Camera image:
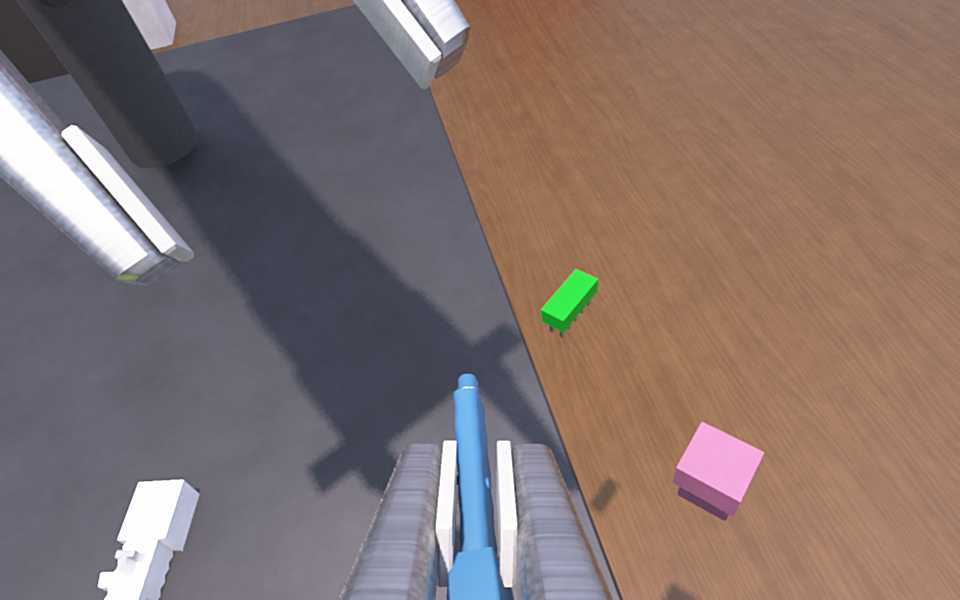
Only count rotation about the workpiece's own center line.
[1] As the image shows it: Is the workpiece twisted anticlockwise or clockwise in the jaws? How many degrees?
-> 16° anticlockwise
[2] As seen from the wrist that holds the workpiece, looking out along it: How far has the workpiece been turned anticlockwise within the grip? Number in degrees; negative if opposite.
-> 16
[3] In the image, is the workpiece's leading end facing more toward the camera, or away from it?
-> Away
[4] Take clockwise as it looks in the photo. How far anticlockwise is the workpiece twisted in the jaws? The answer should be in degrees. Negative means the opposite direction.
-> 16
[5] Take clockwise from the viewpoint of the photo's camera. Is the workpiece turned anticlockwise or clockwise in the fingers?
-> Anticlockwise
